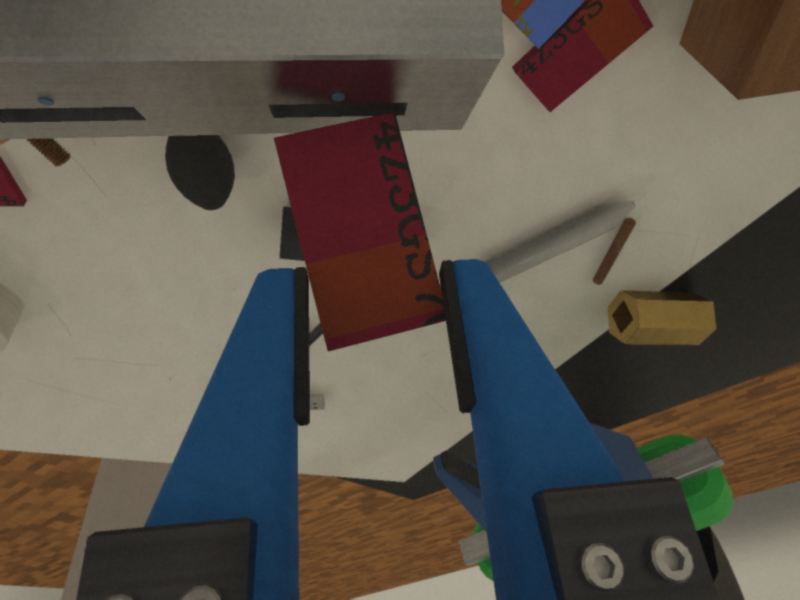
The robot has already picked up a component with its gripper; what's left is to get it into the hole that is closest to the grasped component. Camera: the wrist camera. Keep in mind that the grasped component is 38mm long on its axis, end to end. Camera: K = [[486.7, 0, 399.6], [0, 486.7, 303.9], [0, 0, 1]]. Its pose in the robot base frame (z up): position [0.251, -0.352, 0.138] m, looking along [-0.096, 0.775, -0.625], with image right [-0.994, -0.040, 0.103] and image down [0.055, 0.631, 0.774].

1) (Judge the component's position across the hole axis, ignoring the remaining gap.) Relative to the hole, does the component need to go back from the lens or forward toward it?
Forward toward the lens, 2.2 mm.

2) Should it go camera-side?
Yes.

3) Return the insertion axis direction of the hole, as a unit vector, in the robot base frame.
[0.00, -0.60, -0.80]

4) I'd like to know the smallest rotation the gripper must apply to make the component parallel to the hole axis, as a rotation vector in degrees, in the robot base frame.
[0, 9, -7]

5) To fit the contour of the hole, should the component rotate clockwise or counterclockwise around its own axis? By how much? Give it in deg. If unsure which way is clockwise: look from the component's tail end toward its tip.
0.0°

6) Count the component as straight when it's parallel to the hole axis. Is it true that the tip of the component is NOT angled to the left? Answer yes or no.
no

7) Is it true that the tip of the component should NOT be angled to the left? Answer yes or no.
yes

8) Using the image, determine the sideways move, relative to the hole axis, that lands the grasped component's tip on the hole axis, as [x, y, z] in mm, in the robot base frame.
[-0.9, -1.8, 1.3]

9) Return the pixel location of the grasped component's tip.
(335, 128)

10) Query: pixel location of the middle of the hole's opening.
(339, 110)

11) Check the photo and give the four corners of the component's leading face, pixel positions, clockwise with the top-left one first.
(273, 137), (394, 111), (393, 119), (276, 144)

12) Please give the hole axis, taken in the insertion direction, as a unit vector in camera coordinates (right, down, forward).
[-0.06, -1.00, 0.03]

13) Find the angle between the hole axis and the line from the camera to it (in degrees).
66.2

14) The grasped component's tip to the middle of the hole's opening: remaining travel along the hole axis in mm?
2.2 mm

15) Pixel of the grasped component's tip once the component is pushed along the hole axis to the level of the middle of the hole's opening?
(334, 115)
